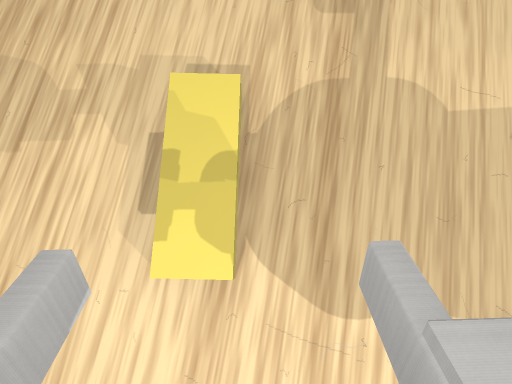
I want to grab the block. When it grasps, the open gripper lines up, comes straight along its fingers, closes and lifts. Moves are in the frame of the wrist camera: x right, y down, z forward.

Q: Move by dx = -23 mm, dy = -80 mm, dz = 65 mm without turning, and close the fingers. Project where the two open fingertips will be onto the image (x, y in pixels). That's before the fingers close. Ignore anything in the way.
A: (112, 95) and (279, 91)

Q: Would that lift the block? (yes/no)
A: yes
